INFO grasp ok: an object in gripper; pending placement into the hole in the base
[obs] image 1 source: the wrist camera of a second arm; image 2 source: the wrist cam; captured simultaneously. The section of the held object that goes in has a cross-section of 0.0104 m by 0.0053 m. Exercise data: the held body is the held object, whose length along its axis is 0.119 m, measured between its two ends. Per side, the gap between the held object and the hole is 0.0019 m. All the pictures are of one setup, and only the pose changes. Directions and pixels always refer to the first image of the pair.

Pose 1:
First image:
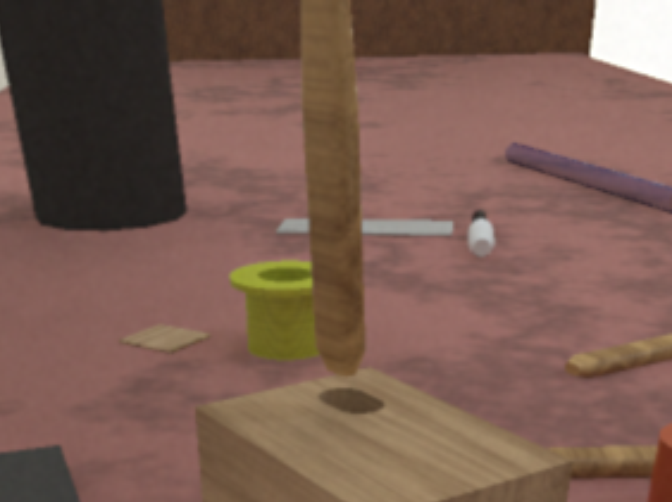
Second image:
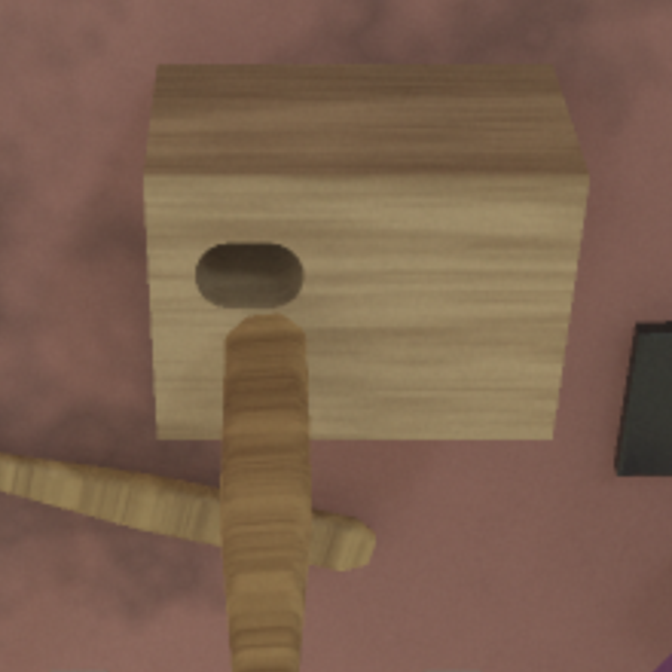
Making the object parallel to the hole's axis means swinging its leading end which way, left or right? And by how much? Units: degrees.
left, 2.6 degrees
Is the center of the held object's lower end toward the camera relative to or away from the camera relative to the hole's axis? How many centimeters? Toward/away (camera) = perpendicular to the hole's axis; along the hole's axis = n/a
toward, 0.37 cm
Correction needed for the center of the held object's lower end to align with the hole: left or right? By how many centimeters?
right, 0.17 cm

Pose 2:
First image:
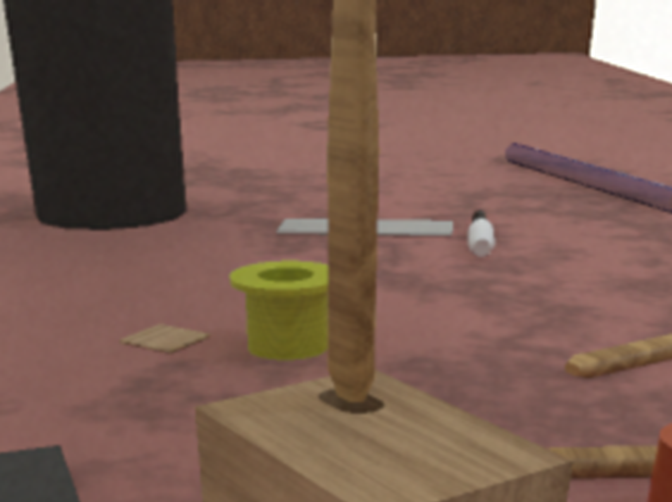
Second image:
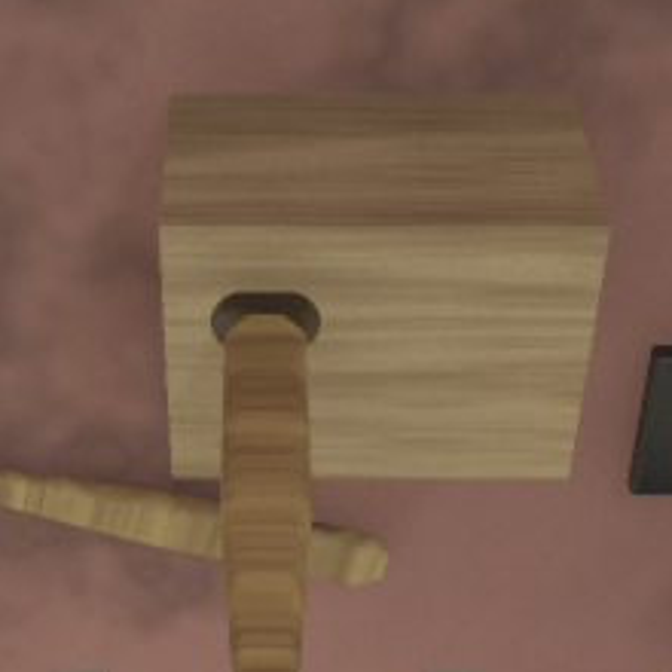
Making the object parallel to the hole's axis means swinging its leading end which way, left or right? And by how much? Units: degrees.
0.0 degrees
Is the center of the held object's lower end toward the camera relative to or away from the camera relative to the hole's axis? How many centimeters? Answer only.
0.00 cm
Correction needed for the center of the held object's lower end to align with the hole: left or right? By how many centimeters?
0.00 cm

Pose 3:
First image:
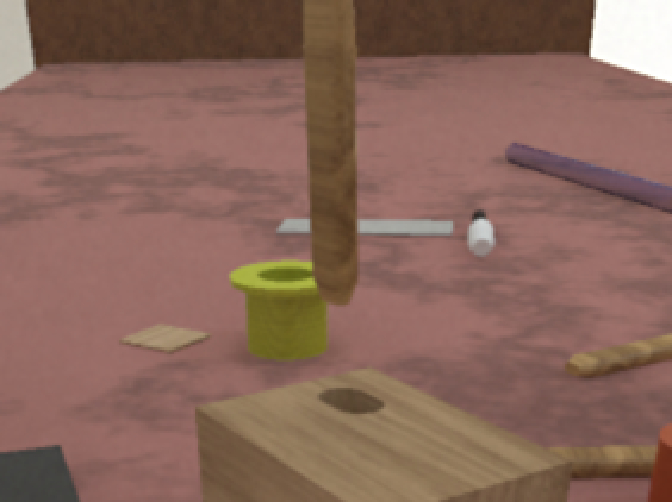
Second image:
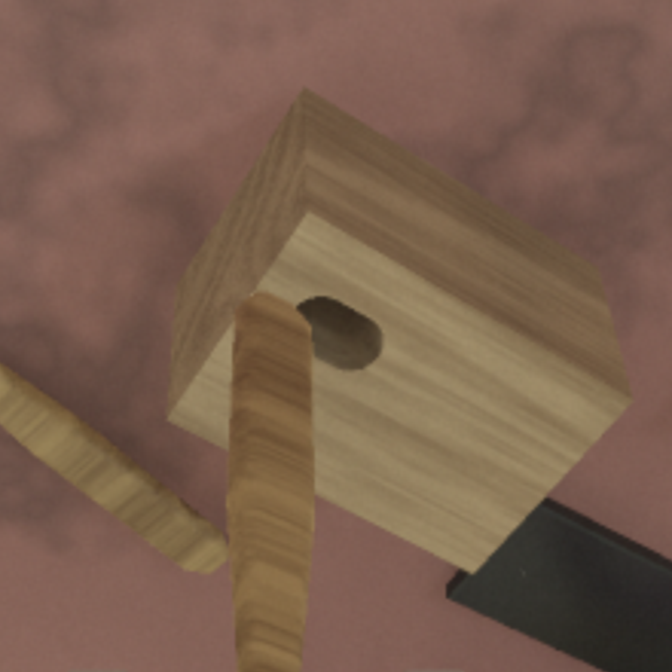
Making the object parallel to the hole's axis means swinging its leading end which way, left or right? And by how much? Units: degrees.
left, 1.5 degrees
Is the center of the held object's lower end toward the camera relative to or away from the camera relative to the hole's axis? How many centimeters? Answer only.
away, 1.48 cm
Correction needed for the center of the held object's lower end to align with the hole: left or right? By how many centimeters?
right, 0.28 cm
